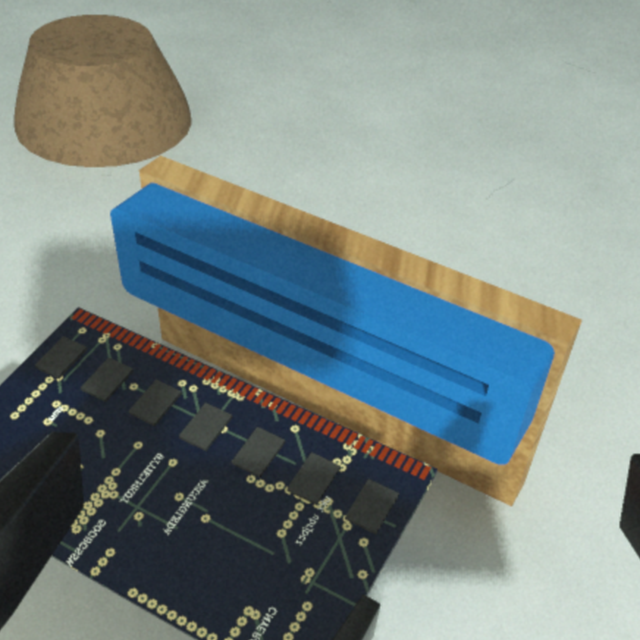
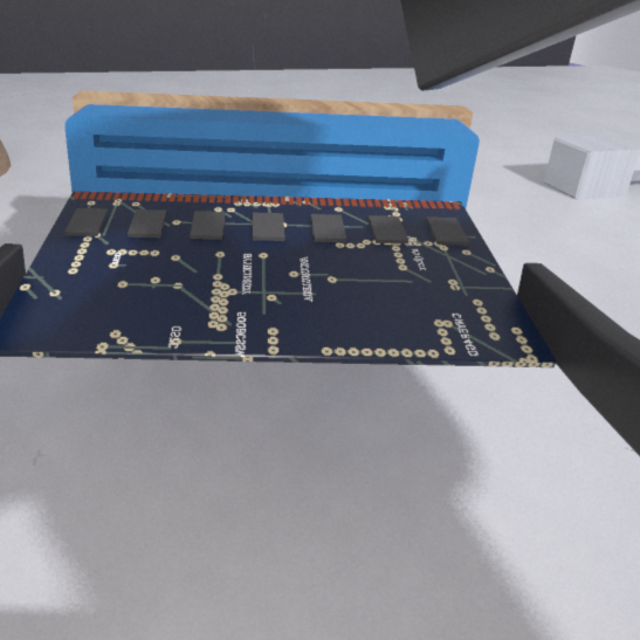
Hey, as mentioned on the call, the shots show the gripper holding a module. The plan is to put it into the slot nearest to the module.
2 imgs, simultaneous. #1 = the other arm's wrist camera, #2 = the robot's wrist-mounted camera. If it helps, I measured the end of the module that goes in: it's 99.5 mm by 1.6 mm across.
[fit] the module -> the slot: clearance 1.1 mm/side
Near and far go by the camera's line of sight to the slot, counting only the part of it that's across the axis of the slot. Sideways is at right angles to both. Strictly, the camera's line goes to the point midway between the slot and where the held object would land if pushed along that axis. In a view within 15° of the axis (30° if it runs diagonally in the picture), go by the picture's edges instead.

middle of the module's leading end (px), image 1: [244, 383]
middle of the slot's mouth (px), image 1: [296, 336]
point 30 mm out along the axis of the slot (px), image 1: [227, 409]
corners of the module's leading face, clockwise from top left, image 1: [86, 310], [427, 463], [426, 467], [88, 314]
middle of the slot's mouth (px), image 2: [267, 178]
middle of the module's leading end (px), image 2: [268, 198]
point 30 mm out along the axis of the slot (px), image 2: [266, 219]
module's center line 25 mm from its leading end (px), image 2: [269, 255]
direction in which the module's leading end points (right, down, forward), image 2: [0.00, -0.53, 0.85]
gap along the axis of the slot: 23.2 mm
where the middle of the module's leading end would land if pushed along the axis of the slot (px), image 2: [268, 168]
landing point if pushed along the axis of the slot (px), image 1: [297, 328]
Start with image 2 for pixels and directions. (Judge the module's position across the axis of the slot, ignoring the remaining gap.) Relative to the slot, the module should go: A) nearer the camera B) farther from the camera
B
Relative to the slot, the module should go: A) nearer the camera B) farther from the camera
B
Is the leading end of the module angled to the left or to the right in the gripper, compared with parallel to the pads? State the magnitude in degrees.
1° left
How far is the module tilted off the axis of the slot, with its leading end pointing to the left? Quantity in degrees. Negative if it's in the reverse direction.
1
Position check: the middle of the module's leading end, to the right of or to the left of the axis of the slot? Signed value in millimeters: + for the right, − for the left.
0.3
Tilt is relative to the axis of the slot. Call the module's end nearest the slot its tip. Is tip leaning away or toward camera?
toward
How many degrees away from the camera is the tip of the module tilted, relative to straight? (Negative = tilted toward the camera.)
-8°
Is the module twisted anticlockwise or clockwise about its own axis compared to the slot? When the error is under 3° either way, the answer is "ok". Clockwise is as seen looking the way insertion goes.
ok
